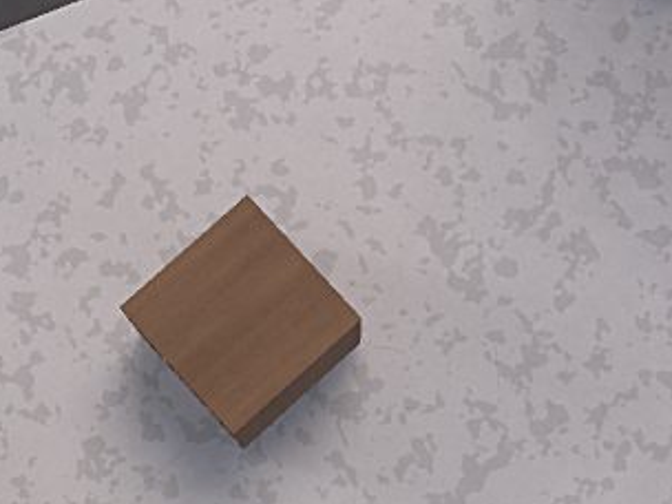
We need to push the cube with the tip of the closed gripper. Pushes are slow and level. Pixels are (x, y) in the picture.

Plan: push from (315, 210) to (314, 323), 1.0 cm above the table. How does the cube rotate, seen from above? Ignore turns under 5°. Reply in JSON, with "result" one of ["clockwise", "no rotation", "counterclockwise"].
{"result": "clockwise"}
